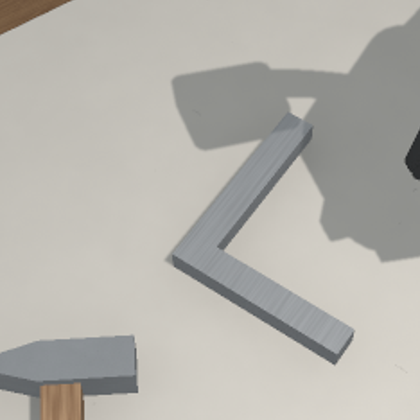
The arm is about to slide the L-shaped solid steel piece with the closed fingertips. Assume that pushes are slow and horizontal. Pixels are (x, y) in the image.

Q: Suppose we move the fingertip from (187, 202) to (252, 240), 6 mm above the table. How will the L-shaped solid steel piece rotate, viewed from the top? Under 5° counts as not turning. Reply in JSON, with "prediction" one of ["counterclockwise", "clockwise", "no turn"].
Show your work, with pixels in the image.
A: In the image, it goes mostly right.
The center of mass is at (257, 240).
The push's line passes through the center of mass.
Pushing right, through the center of mass, slides it with almost no turn.
Answer: {"prediction": "no turn"}
